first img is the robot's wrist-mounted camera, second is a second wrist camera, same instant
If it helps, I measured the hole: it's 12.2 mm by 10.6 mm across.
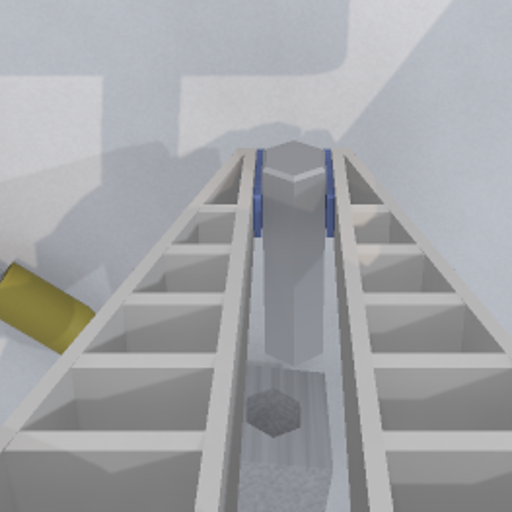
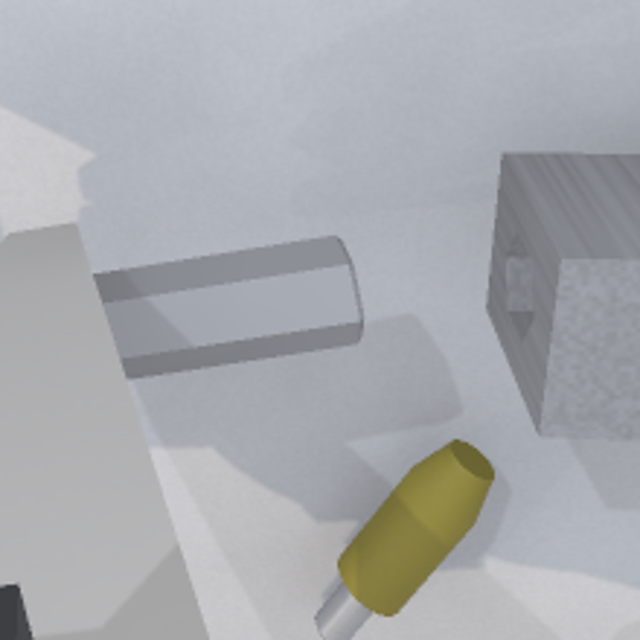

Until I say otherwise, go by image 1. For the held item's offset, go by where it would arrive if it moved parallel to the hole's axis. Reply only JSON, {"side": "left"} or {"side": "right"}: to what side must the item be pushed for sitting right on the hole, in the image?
{"side": "left"}
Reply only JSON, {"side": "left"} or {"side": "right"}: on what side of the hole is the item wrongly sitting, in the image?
{"side": "right"}
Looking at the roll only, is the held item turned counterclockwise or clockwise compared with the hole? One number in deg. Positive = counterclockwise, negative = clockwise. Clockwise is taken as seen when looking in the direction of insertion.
-1
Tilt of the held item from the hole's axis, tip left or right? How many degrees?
Right, 7°
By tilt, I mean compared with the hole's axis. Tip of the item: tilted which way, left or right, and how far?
7° to the right
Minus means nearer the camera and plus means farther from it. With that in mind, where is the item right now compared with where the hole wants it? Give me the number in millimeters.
-3.1 mm
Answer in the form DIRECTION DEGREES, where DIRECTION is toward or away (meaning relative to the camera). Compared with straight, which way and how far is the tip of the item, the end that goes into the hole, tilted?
away 8
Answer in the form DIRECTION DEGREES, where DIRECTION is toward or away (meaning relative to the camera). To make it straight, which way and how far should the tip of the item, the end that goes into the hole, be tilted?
toward 8
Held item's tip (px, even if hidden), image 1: (293, 342)
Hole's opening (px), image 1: (273, 411)
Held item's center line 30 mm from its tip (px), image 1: (293, 206)
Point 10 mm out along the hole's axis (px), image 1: (280, 368)
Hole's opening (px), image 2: (519, 286)
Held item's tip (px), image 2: (352, 288)
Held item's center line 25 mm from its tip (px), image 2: (128, 323)
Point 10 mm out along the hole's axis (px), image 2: (426, 283)
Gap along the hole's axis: 18.6 mm
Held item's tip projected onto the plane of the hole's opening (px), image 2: (528, 293)
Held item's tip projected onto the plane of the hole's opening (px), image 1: (280, 426)
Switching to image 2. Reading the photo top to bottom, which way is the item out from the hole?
Toward the bottom
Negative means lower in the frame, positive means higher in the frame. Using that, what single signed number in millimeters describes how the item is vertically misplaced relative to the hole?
-0.7 mm
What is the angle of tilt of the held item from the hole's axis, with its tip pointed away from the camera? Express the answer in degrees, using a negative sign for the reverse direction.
1
